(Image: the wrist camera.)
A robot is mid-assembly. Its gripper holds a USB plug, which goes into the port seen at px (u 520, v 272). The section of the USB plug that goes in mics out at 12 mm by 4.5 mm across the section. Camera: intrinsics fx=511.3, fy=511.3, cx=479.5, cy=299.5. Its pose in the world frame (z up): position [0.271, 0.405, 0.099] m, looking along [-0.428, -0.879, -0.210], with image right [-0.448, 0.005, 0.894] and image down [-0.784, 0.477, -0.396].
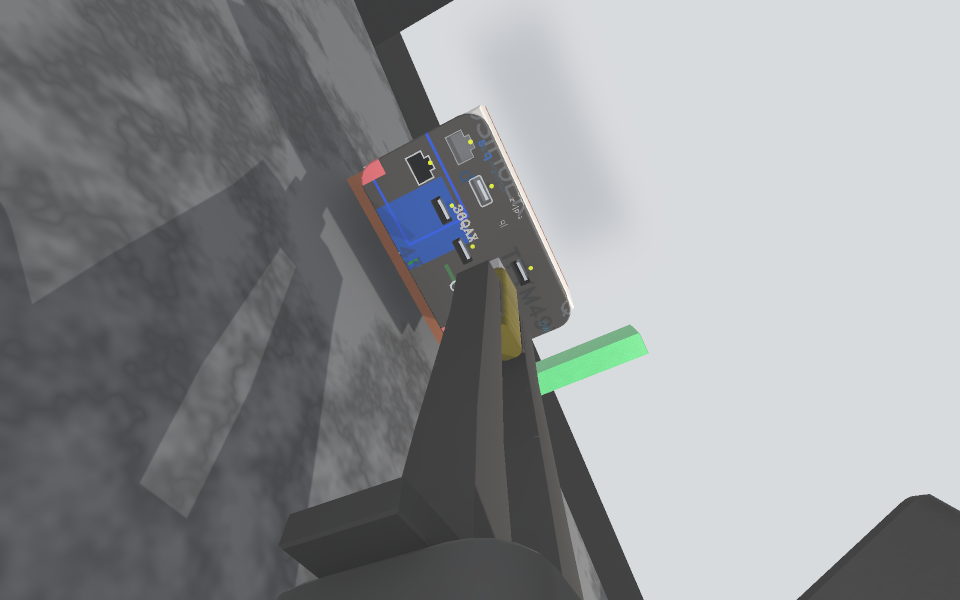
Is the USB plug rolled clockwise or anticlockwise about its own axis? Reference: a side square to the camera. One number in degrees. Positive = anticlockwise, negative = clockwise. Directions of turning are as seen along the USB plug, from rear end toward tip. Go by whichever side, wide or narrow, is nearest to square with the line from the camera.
24
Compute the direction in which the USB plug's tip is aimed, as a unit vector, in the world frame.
[0.07, -1.00, 0.05]
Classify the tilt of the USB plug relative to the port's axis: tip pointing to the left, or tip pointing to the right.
Left
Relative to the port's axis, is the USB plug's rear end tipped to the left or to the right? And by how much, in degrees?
4° right
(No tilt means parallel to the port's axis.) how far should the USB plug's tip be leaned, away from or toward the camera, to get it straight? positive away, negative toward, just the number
+13°
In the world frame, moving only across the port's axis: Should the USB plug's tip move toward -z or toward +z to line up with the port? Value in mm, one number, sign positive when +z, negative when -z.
6
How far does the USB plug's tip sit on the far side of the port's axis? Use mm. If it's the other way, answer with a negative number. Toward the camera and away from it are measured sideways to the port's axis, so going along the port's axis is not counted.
-4
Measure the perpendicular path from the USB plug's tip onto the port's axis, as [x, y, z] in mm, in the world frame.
[-8.1, 1.4, 6.3]
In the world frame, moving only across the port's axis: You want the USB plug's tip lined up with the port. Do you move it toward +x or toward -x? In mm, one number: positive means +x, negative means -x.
-8
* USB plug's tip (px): (499, 269)
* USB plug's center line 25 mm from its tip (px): (501, 300)
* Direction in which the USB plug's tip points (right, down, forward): [0.01, -0.55, 0.84]
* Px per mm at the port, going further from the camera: 2.0
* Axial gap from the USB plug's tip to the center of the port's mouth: 11 mm
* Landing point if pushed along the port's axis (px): (500, 262)
